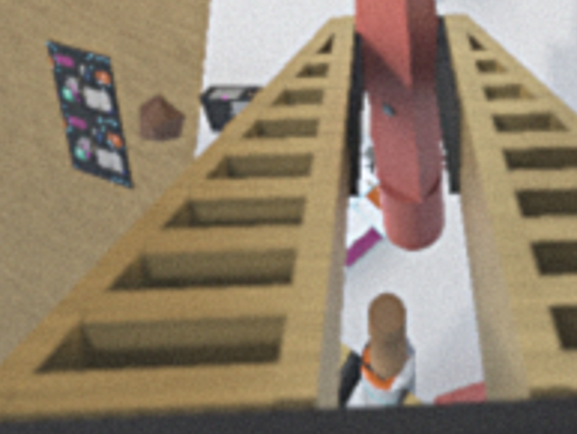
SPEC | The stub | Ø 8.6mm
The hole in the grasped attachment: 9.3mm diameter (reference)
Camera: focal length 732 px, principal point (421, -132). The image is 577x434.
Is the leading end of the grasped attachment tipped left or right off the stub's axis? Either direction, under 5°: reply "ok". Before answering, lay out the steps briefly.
Leading end at (414, 221)
50 mm back along its center line: (400, 58)
If it were straight, that would be at (414, 61)
The difference has a component of 13.9 px left
At about 5.48 px/mm, that's 13.9 / 5.48 = 2.5 mm
Its back end leans asin(2.5 / 50) = 3° that way, so its leading end points right
=> ok

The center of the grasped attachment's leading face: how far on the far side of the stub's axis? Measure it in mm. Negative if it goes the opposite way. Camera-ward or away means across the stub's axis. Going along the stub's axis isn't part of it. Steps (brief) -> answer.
Leading end at (414, 221), stub at (386, 312)
Gap along the axis ≈ 17.3 mm
Pushed straight on, it lands at (414, 265)
Its miss has a component of 45.6 px farther from the camera
Scale that way ≈ 4.52 px/mm
Offset = 45.6 / 4.52 = 10.1 mm
=> 10.1

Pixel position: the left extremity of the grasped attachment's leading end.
(383, 223)

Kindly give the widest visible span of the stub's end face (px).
41 px

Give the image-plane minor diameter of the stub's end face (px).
38 px

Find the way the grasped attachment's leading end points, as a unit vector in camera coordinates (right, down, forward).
[0.05, 0.85, 0.52]

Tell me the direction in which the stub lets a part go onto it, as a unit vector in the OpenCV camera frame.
[0.00, 0.84, 0.54]

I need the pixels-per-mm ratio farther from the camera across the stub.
4.8

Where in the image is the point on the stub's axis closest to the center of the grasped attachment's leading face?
(384, 268)
